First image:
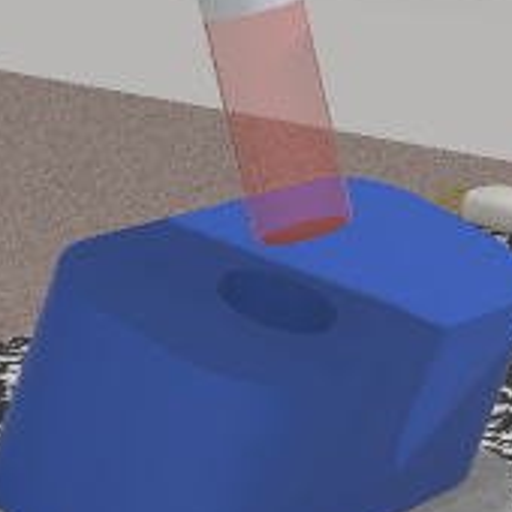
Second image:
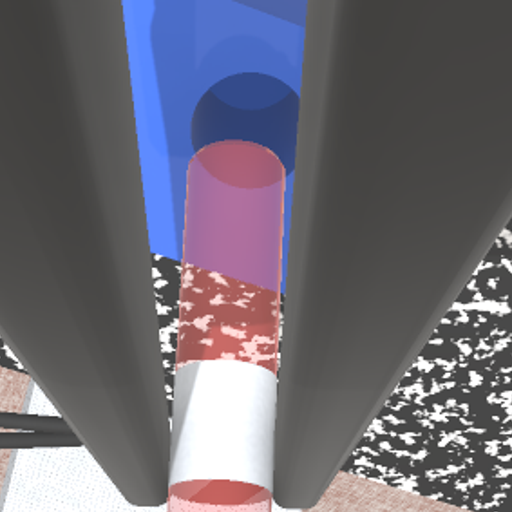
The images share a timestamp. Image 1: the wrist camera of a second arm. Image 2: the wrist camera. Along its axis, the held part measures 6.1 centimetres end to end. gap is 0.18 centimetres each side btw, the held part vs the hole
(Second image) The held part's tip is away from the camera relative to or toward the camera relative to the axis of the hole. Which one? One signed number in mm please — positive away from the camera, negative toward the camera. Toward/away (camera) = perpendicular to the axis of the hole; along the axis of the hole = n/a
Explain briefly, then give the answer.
The second image: tip at (236,165), hole at (250,132)
The first image: tip at (304,230), hole at (278,301)
Let g be the gap along the axis, d the offset away from the second image's camera, and s the offset to the right in the second image
s ≈ -1.7 mm
In the second image it looks 4.0 mm out along the axis: 0.41 g + 0.91 d + 0.01 s = 4.0
In the first image it looks 9.5 mm out along the axis: 0.92 g + 0.07 d - 0.4 s = 9.5
Solving: g = 9.6 mm, d = 0.1 mm
So: +0.1

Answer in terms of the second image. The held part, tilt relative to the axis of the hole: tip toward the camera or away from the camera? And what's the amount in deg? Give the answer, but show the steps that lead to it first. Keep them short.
If it were straight, the held part would be seen about 26° from end-on
It's seen about 59° from end-on
Its tail end leans 59 - 26 = 33° away from the camera, so its tip points toward the camera
So: Toward, 33°

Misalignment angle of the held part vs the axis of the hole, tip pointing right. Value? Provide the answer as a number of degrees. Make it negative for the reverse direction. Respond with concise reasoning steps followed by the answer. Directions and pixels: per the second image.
Tip at (236,165)
30 mm back along its center line: (225,379)
If it were straight, that would be at (232,287)
The difference has a component of 5.9 px left
At about 8.34 px/mm, that's 5.9 / 8.34 = 0.7 mm
Its tail end leans asin(0.7 / 30) = 1° that way, so its tip points right
So: +1
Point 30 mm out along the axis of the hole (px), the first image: (353,92)
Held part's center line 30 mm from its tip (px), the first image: (252,6)
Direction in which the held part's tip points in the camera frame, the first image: [0.21, 0.97, 0.08]
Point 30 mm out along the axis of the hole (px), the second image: (248,243)
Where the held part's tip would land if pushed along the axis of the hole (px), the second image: (237,133)
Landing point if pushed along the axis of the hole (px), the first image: (281,296)

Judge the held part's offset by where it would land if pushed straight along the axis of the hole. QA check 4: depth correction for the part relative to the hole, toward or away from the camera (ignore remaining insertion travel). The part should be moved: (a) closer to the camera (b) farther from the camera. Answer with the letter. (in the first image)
a
